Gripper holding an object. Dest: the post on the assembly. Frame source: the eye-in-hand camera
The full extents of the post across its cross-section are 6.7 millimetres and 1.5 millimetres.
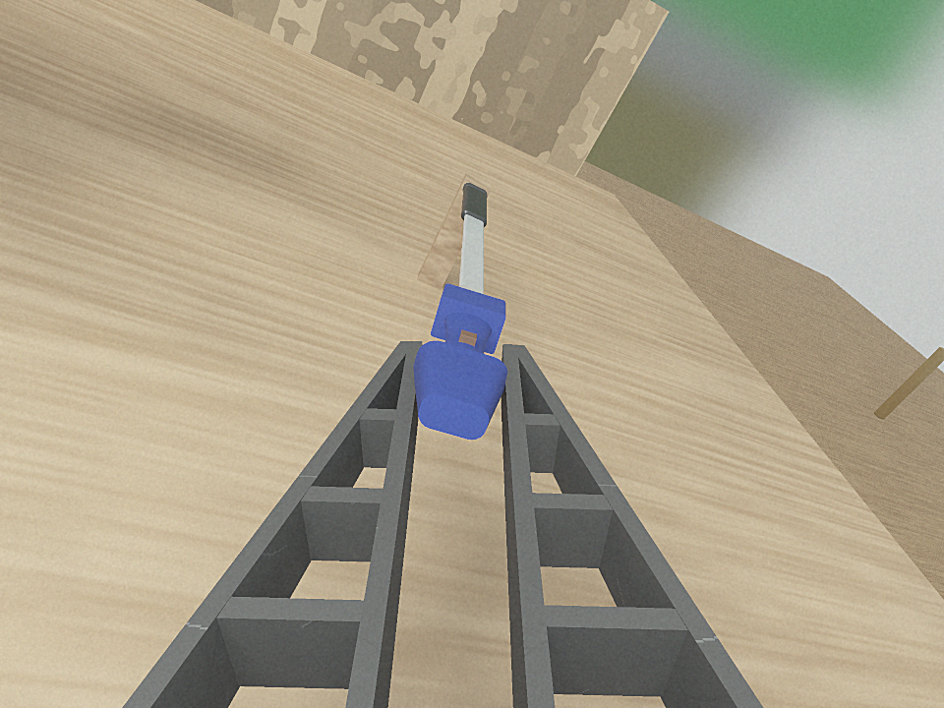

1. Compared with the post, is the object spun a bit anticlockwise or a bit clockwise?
anticlockwise

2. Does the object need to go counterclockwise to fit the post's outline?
No

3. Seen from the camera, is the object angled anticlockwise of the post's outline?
Yes

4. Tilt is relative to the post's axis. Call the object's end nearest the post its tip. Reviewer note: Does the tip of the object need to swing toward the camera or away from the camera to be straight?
The tip needs to swing 11.2° toward the camera.

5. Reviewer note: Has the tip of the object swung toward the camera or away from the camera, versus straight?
The tip has swung 11.2° away from the camera.

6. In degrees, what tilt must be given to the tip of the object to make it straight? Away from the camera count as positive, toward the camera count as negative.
-11.2°

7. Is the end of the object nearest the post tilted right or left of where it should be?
right

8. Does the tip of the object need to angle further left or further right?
Further left

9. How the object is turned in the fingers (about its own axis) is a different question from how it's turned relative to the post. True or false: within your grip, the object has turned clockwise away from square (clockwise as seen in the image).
True
